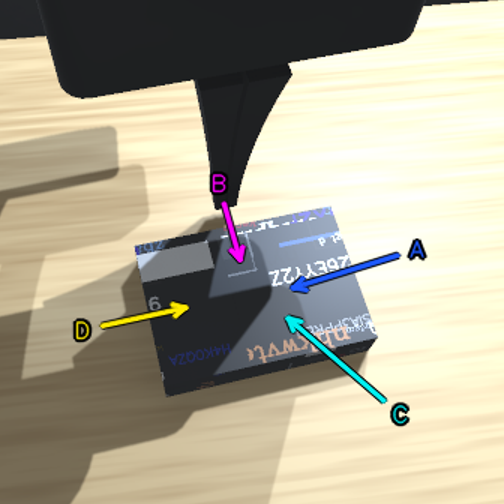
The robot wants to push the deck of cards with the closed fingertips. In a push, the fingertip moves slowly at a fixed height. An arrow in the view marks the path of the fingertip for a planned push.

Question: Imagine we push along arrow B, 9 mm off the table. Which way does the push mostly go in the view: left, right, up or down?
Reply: down

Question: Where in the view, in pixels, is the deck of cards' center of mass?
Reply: (251, 298)

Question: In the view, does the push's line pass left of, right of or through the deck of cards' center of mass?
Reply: Through it

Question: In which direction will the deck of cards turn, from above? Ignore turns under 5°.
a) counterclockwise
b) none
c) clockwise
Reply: b
